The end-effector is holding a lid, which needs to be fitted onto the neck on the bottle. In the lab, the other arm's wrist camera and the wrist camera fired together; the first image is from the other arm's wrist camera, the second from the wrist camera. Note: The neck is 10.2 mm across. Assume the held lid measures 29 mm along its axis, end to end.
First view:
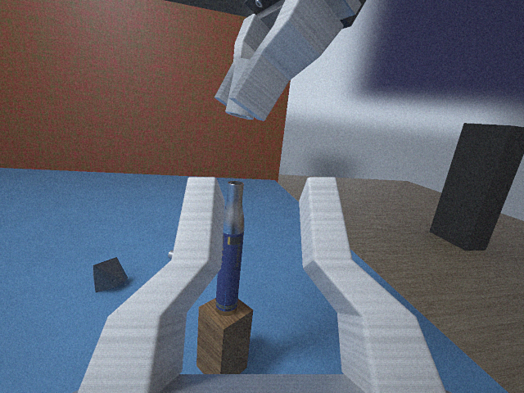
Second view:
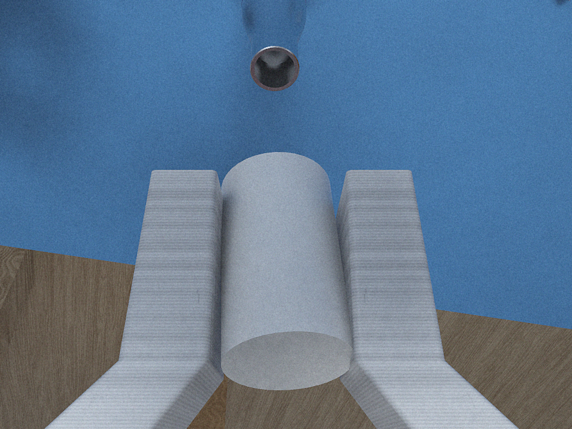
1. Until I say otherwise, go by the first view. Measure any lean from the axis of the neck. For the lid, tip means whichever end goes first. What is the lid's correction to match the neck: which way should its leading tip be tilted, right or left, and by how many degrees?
Right, 8 degrees

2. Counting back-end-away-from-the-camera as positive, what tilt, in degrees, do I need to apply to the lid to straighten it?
-6 degrees

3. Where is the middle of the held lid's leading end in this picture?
(239, 115)

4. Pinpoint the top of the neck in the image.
(235, 182)

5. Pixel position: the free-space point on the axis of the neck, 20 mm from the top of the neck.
(238, 151)

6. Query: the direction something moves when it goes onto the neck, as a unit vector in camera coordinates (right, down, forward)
[-0.10, 0.95, 0.29]

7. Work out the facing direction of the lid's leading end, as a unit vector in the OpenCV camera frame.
[-0.24, 0.96, 0.17]

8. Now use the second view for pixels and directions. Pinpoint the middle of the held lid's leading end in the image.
(275, 188)

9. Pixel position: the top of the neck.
(274, 69)

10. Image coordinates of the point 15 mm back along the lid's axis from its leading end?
(281, 270)

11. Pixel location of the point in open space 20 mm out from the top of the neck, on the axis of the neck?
(275, 122)

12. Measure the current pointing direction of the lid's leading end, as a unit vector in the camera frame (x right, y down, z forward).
[-0.06, -0.78, 0.62]

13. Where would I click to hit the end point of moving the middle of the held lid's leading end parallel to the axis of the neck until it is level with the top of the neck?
(274, 65)

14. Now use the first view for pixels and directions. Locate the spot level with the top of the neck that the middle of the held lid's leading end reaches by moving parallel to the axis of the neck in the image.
(234, 182)
